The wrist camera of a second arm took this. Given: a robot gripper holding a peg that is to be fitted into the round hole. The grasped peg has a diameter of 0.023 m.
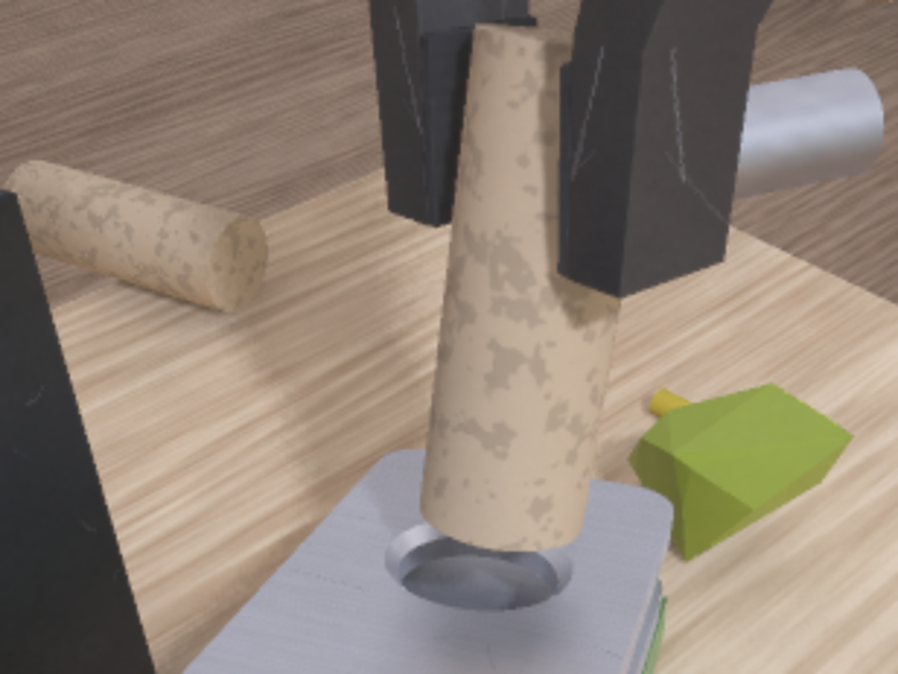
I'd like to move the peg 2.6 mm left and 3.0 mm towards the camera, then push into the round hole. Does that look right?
No. That move goes the wrong way. Swing the peg's rear end 3 deg left, pivoting on its leading end. Move the peg 2.6 mm left and 3.0 mm away from the camera. Then push it straight in.
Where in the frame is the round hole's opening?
(478, 561)
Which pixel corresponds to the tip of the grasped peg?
(501, 513)
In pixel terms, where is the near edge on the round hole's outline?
(475, 602)
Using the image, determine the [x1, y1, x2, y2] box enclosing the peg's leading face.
[419, 479, 582, 551]
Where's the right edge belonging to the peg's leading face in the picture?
(582, 523)
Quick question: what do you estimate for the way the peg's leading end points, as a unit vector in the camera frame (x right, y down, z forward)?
[-0.13, 0.92, 0.38]
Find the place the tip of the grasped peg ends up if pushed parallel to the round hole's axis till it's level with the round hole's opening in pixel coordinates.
(496, 573)
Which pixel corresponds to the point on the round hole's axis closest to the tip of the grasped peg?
(483, 502)
